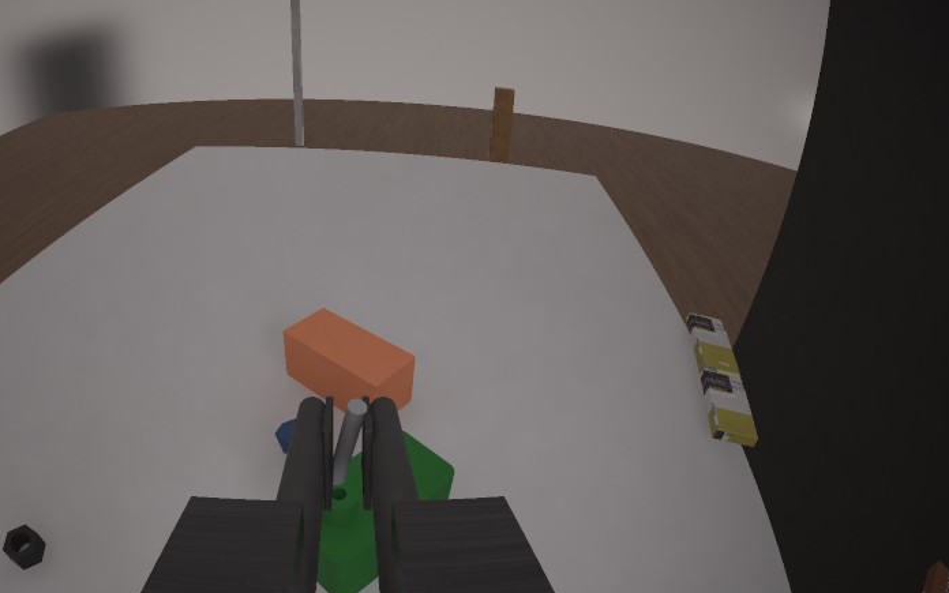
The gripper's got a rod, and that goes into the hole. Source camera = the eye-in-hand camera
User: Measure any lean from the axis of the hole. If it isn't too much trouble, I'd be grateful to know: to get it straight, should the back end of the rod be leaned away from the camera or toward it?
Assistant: Away
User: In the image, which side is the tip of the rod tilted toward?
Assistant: Left
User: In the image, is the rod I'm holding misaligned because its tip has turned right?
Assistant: No
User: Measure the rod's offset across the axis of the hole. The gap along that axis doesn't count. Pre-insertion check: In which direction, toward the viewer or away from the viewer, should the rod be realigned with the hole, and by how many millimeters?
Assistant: Away from the viewer, 7.1 mm
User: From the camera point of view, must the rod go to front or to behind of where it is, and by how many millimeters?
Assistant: To behind, 7.1 mm
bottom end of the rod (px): (336, 478)
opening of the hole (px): (338, 493)
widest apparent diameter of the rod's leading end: 17 px
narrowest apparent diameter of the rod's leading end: 14 px
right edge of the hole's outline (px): (346, 493)
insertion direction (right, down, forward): [0.01, 0.83, 0.56]
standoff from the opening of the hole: 17.7 mm
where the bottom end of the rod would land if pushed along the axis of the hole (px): (337, 511)
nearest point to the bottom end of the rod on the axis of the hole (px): (337, 459)
